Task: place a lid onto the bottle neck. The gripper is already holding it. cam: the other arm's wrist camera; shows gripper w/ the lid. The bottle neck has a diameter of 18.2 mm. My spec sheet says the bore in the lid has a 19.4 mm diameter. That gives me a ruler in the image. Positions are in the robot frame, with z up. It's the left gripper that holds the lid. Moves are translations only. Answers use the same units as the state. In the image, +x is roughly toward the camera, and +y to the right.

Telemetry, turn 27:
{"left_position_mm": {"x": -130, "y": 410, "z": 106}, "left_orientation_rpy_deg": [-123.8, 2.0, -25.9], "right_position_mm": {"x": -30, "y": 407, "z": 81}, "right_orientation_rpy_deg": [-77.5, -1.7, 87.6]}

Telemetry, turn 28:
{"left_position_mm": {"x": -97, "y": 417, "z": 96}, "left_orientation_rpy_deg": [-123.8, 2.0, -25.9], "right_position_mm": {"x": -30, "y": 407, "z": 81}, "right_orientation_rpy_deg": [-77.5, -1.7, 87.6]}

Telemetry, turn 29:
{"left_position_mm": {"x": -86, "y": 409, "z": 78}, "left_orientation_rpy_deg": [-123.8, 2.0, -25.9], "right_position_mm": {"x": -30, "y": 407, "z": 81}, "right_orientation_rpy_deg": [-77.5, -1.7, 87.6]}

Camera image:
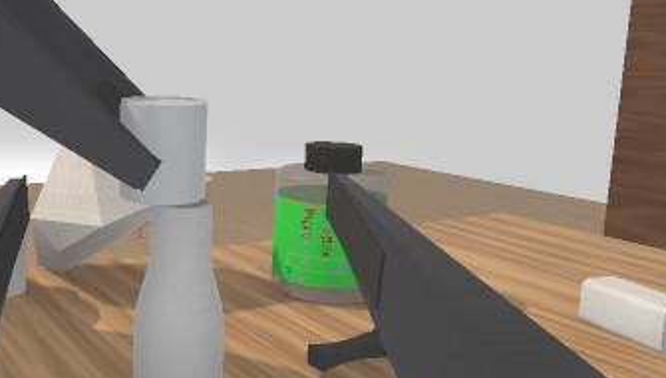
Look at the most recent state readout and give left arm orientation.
[-123.8, 2.0, -25.9]
